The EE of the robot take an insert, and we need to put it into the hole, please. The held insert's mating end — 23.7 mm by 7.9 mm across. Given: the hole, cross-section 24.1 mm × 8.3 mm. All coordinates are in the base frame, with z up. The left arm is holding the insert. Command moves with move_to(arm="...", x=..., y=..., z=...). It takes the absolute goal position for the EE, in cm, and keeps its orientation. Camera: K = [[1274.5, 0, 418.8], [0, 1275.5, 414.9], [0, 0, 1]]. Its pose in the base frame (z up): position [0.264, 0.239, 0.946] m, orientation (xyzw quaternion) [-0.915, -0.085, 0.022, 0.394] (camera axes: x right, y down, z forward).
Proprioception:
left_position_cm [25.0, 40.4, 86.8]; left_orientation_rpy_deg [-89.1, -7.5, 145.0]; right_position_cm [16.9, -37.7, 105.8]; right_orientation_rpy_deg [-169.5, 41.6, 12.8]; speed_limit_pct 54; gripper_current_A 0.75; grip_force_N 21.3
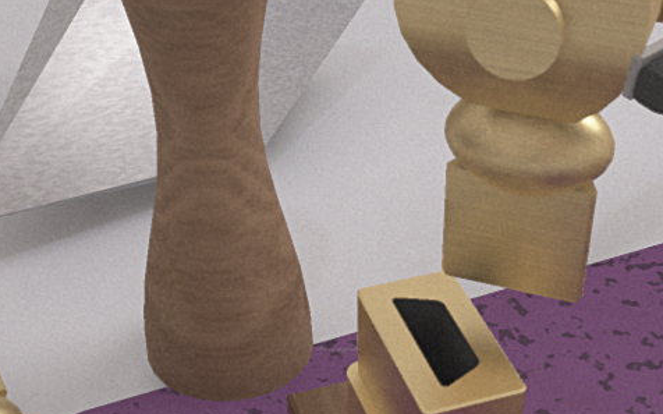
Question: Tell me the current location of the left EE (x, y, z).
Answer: [25.0, 40.4, 86.8]

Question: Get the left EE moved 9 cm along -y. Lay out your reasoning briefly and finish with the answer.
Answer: Now at [25.0, 40.4, 86.8]
Move by [0.0, -9.0, 0.0]
x: 25.0 + 0.0 = 25.0
y: 40.4 - 9.0 = 31.4
z: 86.8 + 0.0 = 86.8
Answer: move_to(arm="left", x=25.0, y=31.4, z=86.8)

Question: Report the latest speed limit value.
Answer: 54%

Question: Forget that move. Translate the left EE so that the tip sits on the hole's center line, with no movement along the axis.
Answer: move_to(arm="left", x=23.9, y=39.6, z=86.8)
